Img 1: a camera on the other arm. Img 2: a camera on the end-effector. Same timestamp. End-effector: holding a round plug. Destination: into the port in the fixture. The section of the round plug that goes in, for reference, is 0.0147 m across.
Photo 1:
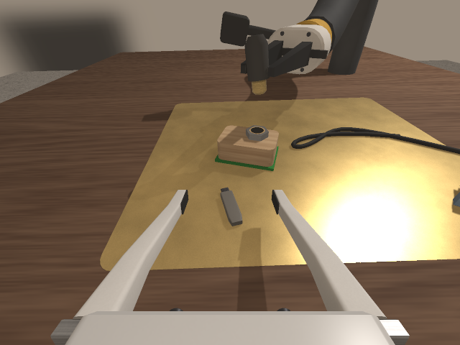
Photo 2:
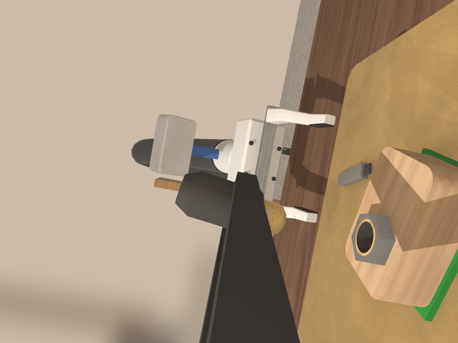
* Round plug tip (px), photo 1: [259, 93]
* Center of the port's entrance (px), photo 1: [257, 130]
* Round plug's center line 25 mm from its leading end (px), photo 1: [257, 66]
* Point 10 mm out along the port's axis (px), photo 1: [257, 122]
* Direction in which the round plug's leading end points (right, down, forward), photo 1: [0.16, 0.82, 0.56]
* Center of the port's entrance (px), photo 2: [364, 237]
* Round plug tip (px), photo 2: [281, 221]
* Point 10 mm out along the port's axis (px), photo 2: [345, 233]
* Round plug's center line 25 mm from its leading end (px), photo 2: [232, 205]
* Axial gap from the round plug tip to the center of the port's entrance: 43 mm
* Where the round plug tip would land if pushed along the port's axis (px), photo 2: [364, 237]
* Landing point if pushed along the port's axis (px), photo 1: [257, 130]
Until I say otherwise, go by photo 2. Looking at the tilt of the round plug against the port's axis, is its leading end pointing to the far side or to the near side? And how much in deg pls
6° to the far side
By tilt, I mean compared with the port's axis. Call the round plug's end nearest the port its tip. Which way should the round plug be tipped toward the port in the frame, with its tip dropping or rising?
rising
